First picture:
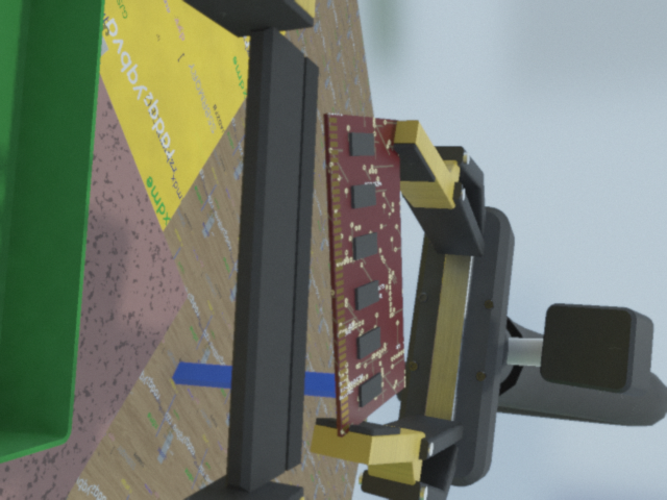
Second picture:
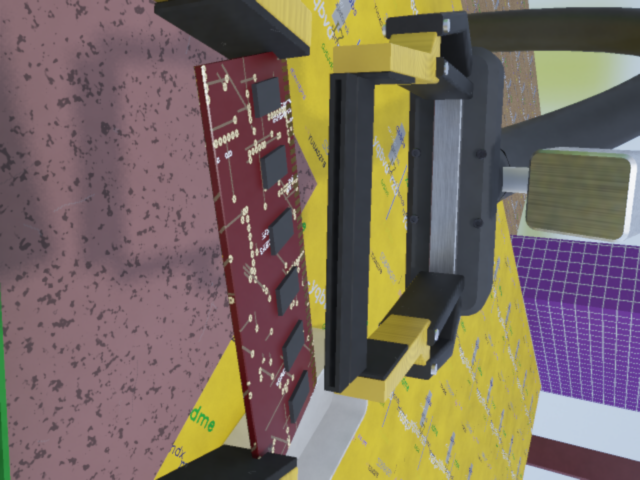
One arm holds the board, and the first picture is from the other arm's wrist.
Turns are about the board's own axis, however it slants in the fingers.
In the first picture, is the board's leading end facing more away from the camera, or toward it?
Toward
